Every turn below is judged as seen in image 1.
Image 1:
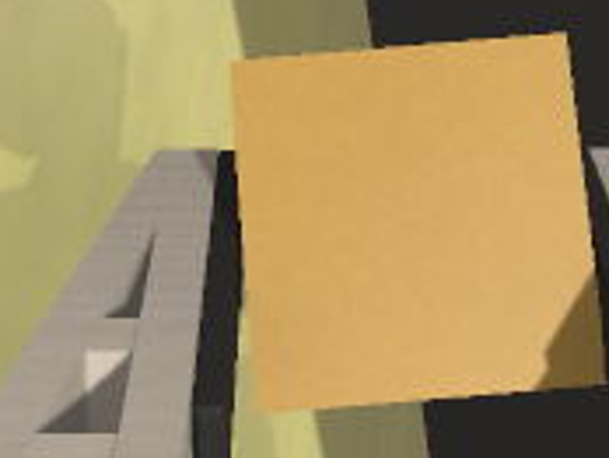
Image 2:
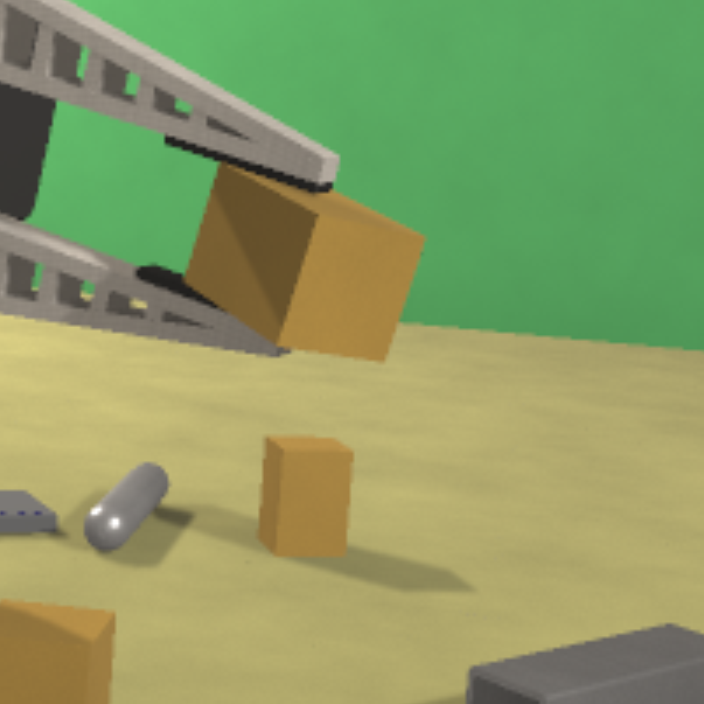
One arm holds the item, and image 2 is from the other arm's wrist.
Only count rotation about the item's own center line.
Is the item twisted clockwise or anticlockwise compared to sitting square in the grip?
anticlockwise
